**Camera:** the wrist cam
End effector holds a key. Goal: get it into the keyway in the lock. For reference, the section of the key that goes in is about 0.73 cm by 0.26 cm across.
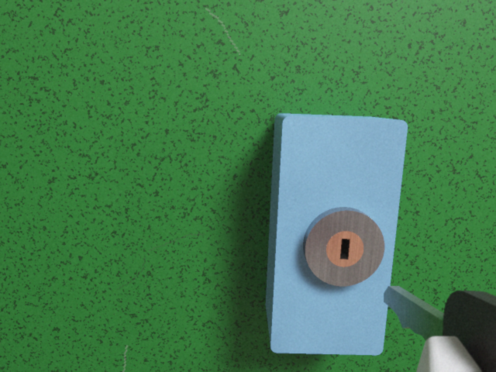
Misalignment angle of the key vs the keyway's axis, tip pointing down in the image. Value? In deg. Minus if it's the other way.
12
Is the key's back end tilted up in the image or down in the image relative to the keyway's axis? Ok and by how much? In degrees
12° up
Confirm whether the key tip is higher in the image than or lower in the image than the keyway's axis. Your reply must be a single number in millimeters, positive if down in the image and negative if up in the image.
-2.9
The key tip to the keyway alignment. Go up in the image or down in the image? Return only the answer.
down
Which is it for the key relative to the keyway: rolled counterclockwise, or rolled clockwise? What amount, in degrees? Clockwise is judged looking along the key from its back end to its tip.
0°
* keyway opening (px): [344, 249]
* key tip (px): [388, 297]
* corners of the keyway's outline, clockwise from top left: [341, 238], [350, 238], [348, 259], [339, 259]
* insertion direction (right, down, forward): [-0.02, -0.20, 0.98]
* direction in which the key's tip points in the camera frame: [-0.02, 0.01, 1.00]
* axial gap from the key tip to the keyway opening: 43.7 mm
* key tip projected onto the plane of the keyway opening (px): [345, 241]
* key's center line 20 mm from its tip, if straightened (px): [422, 342]
